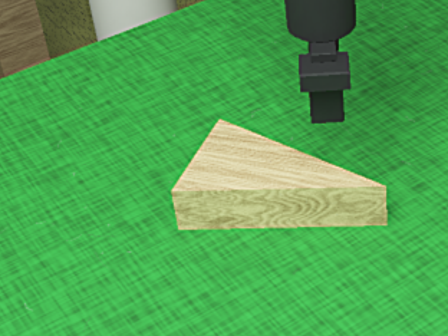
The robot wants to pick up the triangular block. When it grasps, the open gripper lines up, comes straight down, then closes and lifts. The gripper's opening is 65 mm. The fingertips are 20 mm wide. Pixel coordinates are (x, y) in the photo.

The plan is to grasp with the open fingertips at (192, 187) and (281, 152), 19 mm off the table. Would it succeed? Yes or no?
No
